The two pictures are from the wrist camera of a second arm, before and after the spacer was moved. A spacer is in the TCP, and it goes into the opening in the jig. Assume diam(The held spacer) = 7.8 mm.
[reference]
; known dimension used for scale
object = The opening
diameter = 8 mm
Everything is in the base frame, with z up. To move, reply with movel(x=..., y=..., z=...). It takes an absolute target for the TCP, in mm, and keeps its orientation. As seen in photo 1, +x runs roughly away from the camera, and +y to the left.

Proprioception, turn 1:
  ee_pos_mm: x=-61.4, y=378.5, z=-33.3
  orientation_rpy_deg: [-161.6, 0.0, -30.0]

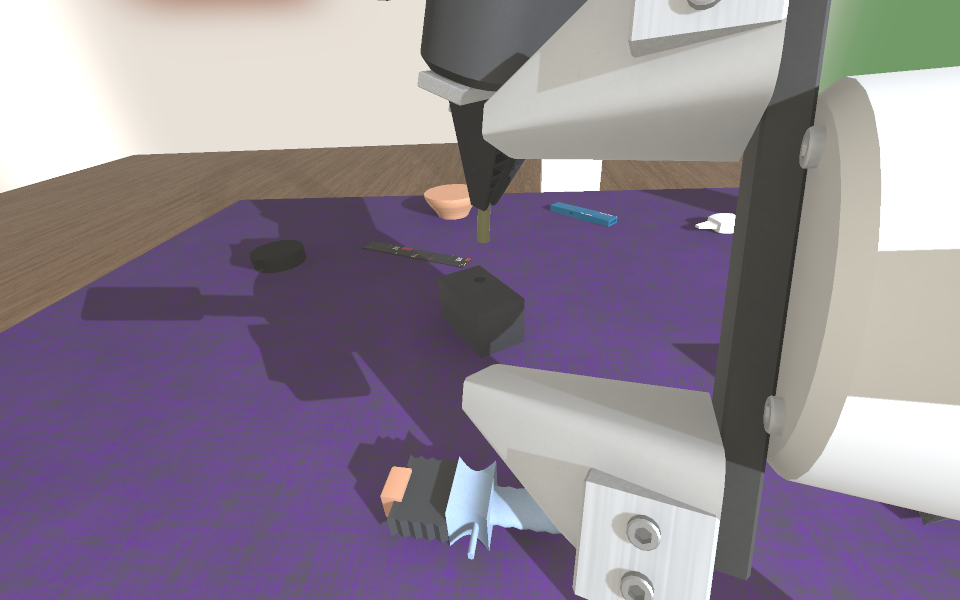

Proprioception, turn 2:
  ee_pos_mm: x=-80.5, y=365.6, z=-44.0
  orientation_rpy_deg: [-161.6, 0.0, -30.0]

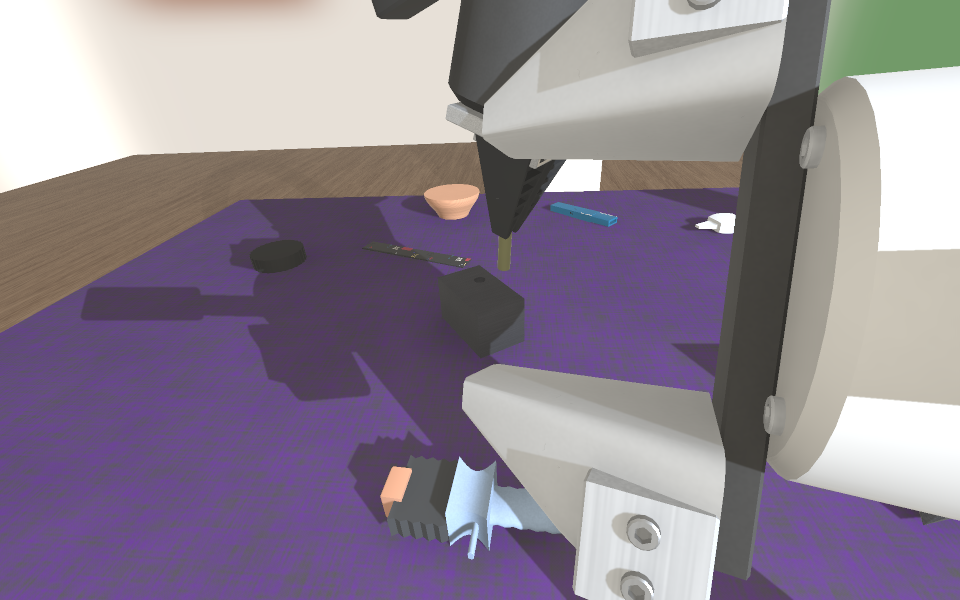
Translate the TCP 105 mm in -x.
movel(x=-185.5, y=365.6, z=-44.0)
